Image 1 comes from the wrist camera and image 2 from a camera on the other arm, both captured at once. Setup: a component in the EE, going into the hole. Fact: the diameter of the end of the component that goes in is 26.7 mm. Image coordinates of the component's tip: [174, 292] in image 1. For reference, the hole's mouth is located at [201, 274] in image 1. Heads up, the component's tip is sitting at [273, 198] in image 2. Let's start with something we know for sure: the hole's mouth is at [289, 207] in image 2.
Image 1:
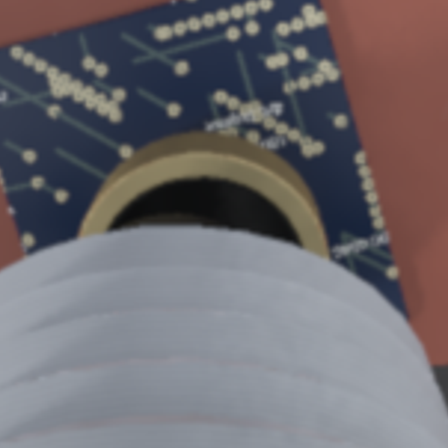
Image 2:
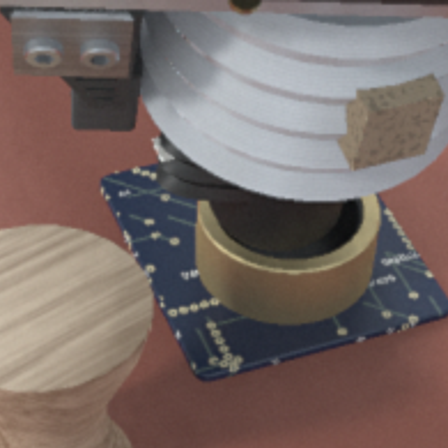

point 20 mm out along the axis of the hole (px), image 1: [195, 330]
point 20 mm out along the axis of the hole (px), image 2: [296, 122]
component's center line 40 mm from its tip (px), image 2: [306, 38]
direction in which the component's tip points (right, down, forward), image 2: [-0.10, 0.42, 0.90]
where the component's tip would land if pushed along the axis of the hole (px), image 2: [272, 213]
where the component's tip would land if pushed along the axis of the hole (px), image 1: [176, 282]
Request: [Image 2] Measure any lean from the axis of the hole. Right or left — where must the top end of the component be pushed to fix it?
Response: It must be pushed to the left.
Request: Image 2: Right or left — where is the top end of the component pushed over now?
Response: It is pushed over to the right.
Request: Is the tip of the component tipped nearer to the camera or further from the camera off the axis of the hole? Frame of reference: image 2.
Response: further
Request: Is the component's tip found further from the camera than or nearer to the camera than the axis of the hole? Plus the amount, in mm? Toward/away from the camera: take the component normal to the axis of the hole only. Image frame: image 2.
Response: nearer, 2.0 mm
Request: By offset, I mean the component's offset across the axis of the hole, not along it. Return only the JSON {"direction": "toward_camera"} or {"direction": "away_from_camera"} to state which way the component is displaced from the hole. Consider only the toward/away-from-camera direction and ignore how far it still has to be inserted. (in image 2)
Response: {"direction": "toward_camera"}
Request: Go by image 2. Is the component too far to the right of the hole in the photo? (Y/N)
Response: N
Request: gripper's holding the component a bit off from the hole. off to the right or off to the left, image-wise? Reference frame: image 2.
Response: to the left
